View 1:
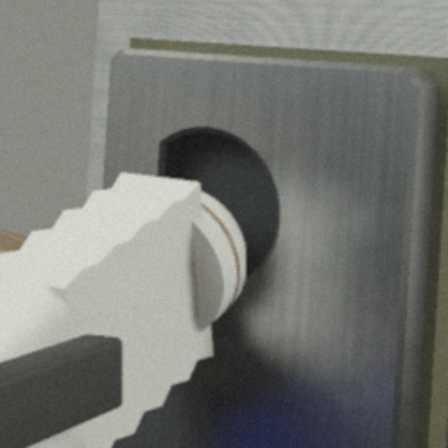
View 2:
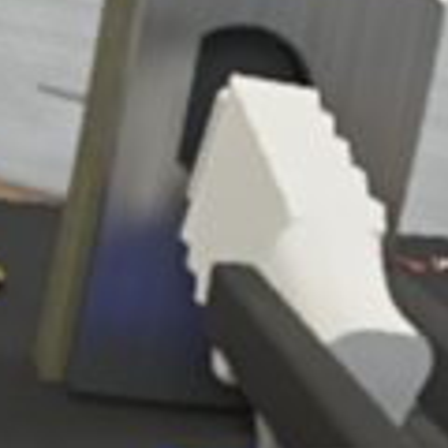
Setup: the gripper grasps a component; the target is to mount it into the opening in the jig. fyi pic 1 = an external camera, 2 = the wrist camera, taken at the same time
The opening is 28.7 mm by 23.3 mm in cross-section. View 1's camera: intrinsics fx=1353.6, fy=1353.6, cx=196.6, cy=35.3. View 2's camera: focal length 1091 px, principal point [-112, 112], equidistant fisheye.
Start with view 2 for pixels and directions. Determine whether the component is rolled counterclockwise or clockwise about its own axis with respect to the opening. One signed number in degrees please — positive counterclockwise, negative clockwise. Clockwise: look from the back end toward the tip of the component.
0
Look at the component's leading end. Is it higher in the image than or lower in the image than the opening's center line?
lower
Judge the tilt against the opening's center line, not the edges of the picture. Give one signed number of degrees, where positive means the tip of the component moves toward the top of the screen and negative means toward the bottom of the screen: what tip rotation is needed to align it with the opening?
-17
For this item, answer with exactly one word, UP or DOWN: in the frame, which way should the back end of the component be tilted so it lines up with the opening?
UP
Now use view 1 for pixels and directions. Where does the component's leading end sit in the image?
[191, 244]
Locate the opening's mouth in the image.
[203, 211]
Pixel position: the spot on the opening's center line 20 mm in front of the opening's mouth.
[149, 220]
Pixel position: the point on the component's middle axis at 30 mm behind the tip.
[101, 317]
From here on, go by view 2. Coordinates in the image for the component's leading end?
[238, 142]
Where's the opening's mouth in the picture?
[239, 107]
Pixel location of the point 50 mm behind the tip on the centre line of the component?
[304, 314]
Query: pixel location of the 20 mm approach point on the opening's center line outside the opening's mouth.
[274, 129]
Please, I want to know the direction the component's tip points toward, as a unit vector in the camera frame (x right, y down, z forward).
[0.08, -0.46, 0.88]
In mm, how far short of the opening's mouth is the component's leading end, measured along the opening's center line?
3.7 mm
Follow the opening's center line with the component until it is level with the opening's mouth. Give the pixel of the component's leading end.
[232, 137]
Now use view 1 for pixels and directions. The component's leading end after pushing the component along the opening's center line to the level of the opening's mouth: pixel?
[200, 242]
